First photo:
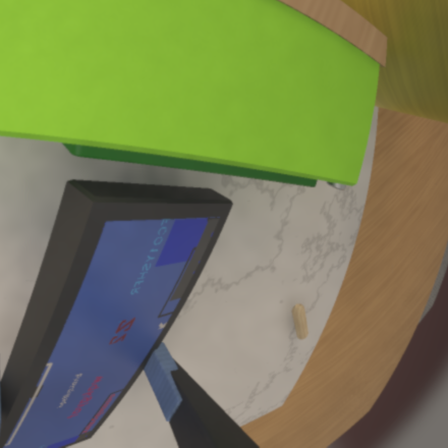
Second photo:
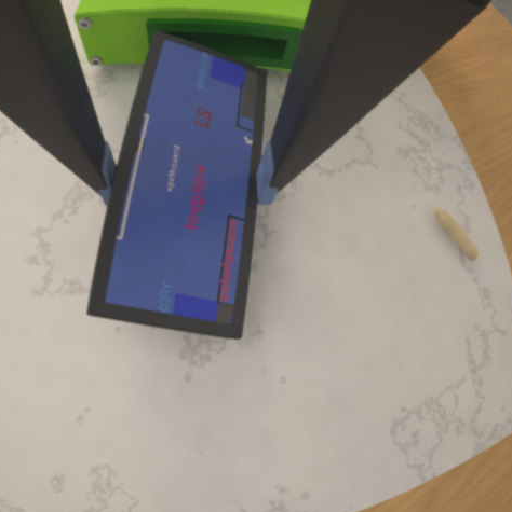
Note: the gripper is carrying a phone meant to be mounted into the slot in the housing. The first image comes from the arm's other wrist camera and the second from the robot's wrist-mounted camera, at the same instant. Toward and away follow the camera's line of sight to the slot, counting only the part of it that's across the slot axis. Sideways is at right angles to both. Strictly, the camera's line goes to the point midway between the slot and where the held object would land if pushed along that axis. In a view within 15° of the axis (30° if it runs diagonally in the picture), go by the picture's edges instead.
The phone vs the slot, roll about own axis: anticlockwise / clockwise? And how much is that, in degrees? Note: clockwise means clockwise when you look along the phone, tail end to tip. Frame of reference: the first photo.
clockwise, 20°
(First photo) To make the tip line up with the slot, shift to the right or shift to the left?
right
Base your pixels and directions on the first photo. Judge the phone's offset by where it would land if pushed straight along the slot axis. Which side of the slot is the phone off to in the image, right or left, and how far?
Left, 5 mm
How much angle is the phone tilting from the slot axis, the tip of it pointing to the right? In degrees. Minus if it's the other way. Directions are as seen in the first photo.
6
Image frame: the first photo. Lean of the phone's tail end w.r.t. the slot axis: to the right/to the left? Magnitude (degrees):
left, 6°
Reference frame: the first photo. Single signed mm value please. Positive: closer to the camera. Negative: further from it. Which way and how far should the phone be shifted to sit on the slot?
-4
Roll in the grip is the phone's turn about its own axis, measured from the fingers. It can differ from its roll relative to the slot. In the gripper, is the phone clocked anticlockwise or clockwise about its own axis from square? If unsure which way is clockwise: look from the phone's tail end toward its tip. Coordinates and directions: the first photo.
clockwise
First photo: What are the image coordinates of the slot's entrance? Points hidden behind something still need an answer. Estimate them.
(196, 158)
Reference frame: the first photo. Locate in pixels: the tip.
(167, 191)
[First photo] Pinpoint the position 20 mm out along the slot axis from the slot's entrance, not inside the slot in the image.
(176, 231)
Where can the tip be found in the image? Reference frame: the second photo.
(209, 55)
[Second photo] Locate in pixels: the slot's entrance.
(223, 44)
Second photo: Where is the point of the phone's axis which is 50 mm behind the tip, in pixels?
(195, 139)
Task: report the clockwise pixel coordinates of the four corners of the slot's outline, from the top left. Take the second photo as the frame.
(160, 31), (287, 40), (282, 60), (161, 53)
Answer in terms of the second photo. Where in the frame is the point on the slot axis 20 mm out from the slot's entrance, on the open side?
(223, 71)
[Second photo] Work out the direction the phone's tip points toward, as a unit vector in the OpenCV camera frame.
[0.14, -0.98, 0.14]
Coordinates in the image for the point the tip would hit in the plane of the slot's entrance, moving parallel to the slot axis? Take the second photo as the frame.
(210, 43)
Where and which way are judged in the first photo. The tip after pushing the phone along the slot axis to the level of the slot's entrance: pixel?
(176, 156)
